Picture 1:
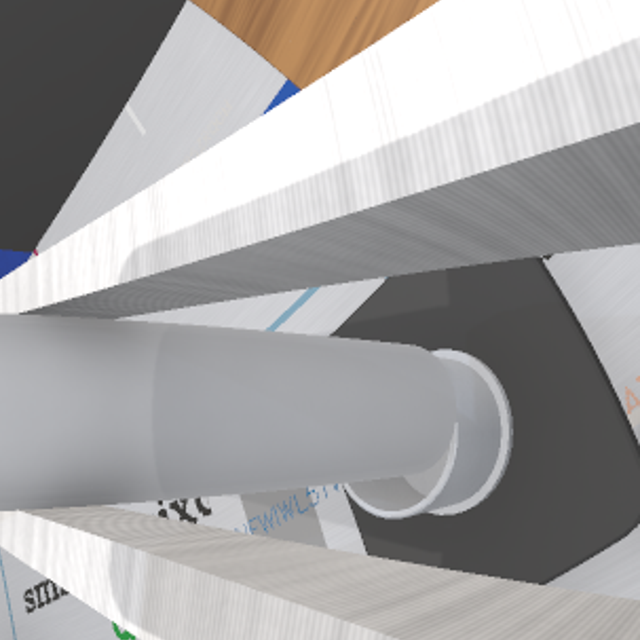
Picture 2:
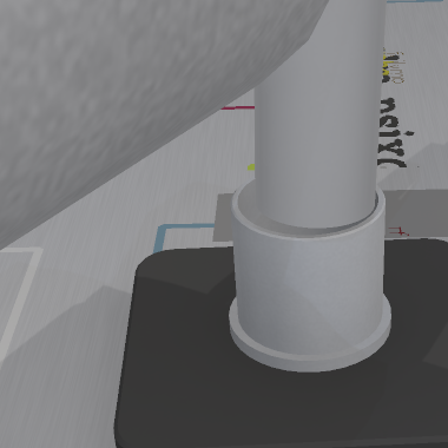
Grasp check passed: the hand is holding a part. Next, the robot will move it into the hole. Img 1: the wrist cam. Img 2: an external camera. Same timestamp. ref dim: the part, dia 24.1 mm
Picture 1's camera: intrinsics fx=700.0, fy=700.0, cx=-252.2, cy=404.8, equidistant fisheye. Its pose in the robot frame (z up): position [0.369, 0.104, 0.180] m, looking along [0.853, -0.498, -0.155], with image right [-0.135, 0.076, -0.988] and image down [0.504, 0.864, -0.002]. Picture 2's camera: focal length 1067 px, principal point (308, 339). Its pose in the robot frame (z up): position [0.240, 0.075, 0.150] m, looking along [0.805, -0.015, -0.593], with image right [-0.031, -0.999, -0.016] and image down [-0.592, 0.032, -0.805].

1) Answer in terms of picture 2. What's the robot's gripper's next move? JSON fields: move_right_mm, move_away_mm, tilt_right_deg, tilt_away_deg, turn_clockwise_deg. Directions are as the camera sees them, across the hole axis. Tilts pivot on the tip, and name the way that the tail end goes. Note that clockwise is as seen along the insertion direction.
{"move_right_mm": -1.5, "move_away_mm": 7.8, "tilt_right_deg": -2, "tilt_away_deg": -4, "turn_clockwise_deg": 0}
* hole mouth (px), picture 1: (390, 435)
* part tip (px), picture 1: (407, 410)
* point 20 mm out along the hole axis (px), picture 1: (342, 438)
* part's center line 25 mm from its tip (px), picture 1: (336, 410)
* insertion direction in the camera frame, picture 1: [0.99, 0.00, 0.15]
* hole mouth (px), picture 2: (307, 199)
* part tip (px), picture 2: (315, 201)
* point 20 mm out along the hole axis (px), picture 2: (306, 109)
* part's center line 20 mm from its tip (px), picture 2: (317, 105)
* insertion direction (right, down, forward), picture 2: [0.02, 0.81, 0.59]
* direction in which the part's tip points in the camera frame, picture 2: [-0.02, 0.84, 0.54]
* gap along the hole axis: 3.7 mm
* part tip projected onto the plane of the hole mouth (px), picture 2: (315, 217)
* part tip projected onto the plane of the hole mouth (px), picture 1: (414, 410)
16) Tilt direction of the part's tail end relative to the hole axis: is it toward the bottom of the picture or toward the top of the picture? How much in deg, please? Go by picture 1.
0.1° up
